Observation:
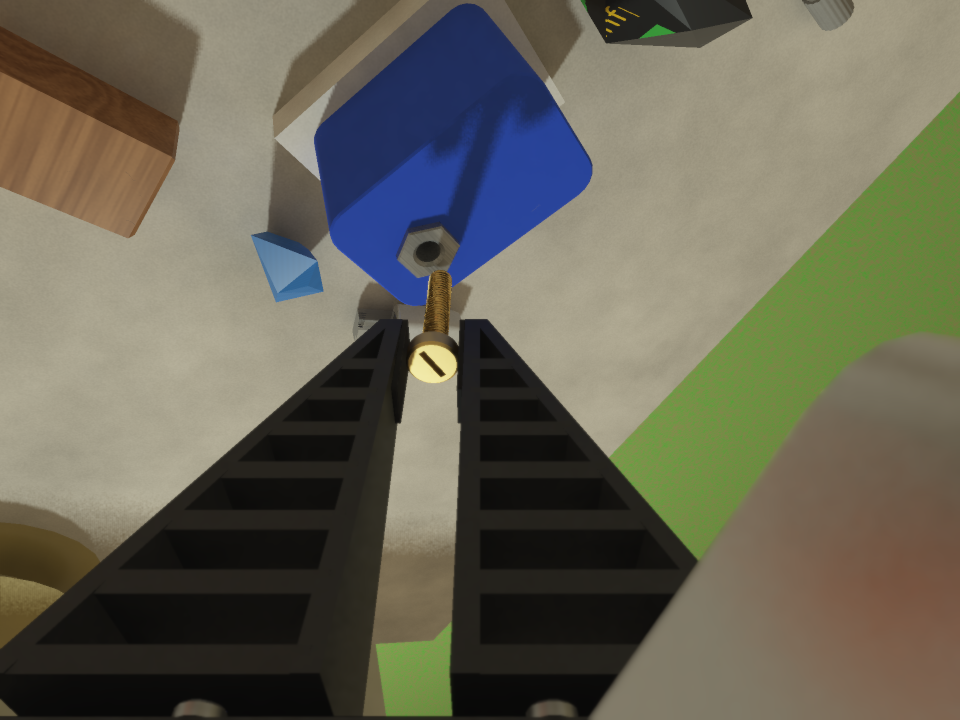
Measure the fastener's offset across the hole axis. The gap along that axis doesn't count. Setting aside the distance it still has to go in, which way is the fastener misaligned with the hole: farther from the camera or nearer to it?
Farther
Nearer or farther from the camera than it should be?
farther
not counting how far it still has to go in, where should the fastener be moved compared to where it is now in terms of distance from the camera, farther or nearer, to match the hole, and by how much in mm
nearer, 6.2 mm
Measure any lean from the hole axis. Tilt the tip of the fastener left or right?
Left
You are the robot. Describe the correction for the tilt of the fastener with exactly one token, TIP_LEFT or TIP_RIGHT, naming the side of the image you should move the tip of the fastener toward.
TIP_LEFT
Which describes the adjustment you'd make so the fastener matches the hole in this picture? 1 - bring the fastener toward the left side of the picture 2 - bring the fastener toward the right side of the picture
1
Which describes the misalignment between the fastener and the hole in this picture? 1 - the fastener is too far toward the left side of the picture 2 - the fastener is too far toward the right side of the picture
2
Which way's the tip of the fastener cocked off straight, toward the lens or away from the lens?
Away
